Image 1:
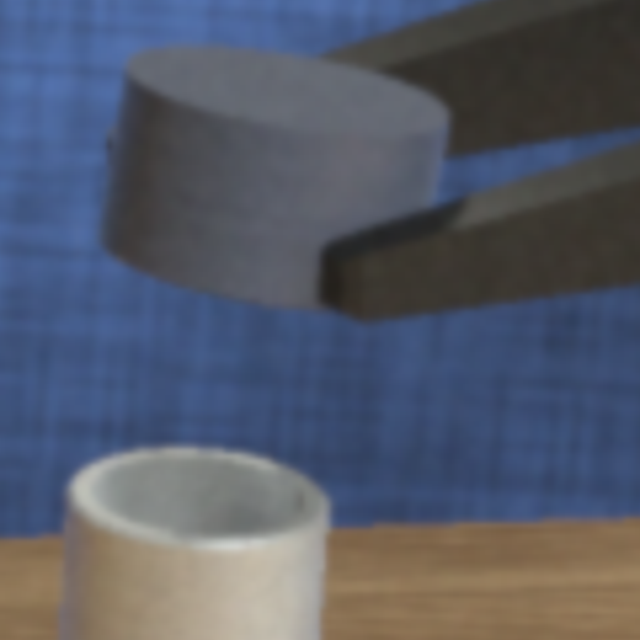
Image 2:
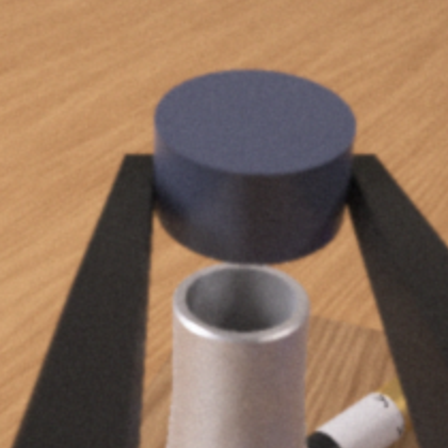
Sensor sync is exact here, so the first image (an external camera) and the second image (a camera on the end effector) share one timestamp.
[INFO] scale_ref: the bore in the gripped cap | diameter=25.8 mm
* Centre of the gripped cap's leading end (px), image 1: [258, 263]
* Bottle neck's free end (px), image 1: [198, 494]
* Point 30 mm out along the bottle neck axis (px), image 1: [219, 182]
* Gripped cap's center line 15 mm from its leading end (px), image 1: [285, 104]
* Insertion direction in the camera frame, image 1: [-0.07, 0.98, 0.21]
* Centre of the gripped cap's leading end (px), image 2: [249, 206]
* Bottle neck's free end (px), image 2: [241, 298]
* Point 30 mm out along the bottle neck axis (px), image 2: [246, 142]
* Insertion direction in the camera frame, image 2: [0.00, 0.89, 0.46]
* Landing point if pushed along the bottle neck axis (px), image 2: [245, 316]
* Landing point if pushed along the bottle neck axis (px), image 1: [243, 483]
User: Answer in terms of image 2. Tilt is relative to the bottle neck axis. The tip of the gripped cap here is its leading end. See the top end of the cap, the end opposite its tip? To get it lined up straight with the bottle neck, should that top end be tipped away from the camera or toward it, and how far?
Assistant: Away from the camera, 7 degrees.
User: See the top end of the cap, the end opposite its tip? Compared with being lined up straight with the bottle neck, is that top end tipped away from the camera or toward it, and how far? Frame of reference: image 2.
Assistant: Toward the camera, 7 degrees.
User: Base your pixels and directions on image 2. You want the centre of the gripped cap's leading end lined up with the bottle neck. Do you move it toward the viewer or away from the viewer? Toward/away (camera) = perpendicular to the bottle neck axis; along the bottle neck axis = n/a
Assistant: Away
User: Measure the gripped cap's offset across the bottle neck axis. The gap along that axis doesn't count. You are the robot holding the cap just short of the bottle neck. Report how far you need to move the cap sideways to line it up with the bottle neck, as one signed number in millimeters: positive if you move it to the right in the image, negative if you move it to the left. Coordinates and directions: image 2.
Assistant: -0.8 mm
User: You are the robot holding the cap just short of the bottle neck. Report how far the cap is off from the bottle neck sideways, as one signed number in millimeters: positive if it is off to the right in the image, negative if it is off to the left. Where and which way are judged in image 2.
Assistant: +0.8 mm
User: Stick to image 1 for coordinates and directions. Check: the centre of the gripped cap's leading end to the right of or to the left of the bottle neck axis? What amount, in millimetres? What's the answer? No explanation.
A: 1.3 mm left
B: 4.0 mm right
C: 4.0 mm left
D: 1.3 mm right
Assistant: B
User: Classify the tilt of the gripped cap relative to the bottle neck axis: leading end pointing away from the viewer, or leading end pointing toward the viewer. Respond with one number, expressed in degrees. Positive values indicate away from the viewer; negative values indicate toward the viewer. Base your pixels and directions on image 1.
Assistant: -5
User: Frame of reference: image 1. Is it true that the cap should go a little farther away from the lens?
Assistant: No
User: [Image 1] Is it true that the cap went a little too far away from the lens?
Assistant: Yes
